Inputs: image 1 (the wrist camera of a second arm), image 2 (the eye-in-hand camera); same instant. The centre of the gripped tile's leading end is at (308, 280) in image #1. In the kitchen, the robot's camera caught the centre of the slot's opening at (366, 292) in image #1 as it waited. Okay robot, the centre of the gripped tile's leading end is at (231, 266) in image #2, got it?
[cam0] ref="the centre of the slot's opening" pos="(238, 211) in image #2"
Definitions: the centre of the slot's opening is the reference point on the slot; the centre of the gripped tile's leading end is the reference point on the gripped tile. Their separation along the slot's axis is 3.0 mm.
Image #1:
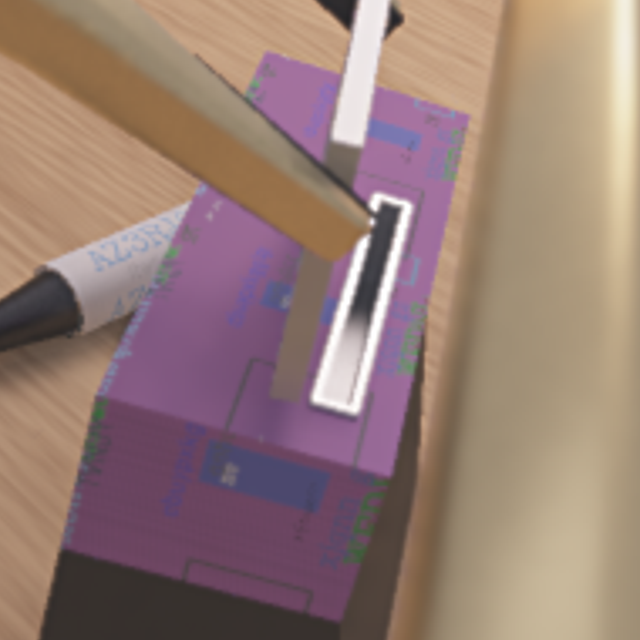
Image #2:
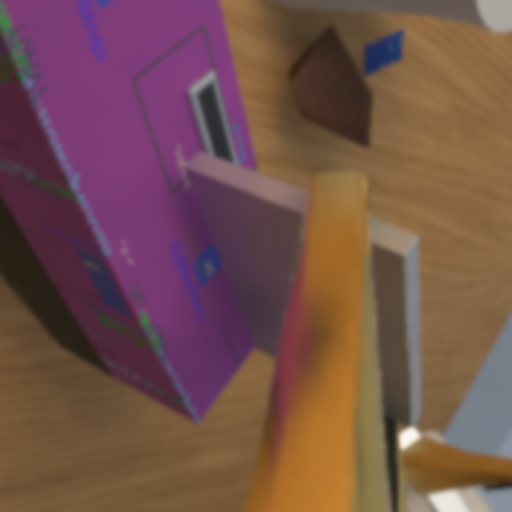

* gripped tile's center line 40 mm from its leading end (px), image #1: (365, 44)
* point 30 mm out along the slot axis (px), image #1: (420, 124)
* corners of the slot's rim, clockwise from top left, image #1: (379, 197), (405, 205), (351, 406), (320, 397)
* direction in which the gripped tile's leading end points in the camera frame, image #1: [-0.29, 0.80, 0.52]
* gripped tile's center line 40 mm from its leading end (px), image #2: (410, 350)
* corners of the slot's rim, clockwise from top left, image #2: (196, 94), (212, 80), (271, 296), (260, 310)
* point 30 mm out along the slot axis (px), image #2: (371, 257)
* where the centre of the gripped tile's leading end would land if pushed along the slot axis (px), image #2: (219, 261)
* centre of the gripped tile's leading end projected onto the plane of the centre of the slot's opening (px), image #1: (303, 296)
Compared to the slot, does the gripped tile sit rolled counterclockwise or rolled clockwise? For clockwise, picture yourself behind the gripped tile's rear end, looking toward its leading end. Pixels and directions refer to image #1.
counterclockwise
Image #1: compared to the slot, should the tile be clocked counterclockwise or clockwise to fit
clockwise
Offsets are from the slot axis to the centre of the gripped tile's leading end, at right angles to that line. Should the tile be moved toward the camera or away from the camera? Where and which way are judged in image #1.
away from the camera
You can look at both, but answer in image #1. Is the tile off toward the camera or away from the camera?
toward the camera
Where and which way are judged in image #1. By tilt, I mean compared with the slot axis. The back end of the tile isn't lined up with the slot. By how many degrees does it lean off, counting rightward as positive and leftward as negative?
-2°
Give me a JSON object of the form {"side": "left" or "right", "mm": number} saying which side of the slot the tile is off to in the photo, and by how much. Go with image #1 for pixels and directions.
{"side": "left", "mm": 9}
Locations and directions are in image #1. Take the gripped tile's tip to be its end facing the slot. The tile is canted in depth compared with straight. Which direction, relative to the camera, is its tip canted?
Away from the camera
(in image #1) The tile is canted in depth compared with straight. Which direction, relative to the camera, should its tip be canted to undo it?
Toward the camera
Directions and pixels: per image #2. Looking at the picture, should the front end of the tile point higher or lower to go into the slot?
lower
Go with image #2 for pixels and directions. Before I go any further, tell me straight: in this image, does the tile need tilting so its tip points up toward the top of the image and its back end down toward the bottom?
No
